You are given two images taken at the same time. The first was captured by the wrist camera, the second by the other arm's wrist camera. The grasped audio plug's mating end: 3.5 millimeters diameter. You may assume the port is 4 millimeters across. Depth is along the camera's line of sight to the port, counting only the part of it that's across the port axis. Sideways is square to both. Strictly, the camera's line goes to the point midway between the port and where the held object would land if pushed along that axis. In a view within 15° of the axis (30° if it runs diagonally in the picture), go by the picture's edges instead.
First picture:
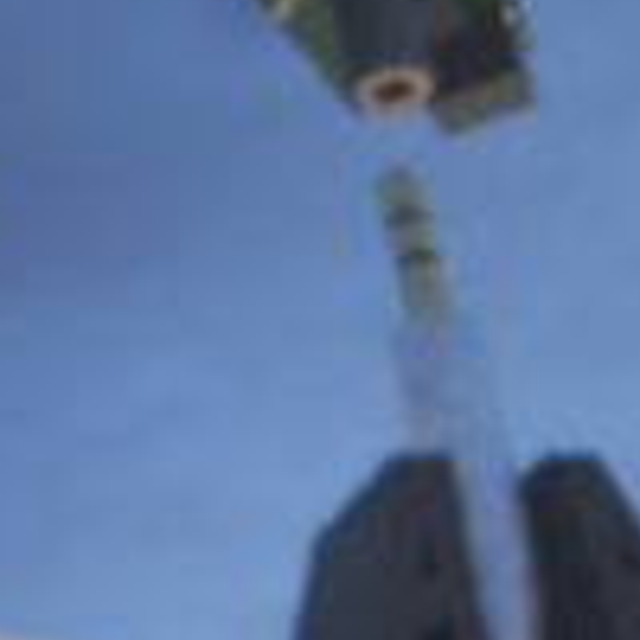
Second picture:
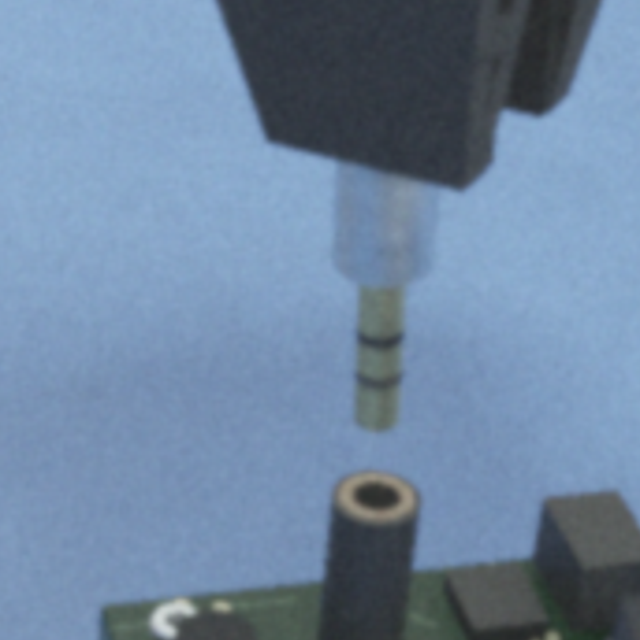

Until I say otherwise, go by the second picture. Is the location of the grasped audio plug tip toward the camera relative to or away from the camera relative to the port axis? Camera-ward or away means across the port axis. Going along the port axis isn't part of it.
Toward
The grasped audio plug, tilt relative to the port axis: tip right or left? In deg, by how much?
Right, 3 degrees
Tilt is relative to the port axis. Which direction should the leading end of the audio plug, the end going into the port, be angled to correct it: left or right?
left
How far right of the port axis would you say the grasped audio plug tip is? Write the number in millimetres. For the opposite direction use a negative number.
-0.6
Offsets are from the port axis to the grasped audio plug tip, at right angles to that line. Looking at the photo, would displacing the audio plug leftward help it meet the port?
No
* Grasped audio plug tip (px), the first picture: (396, 175)
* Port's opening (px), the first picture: (393, 91)
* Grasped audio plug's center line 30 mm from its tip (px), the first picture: (478, 540)
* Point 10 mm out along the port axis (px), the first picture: (419, 201)
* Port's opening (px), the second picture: (376, 496)
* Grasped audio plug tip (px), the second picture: (376, 424)
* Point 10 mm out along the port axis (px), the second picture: (389, 390)
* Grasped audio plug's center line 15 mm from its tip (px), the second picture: (384, 248)
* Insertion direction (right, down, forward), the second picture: [-0.02, 0.79, 0.62]
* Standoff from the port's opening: 7.8 mm
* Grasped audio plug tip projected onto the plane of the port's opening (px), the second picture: (366, 506)
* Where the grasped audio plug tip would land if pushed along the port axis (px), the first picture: (376, 89)
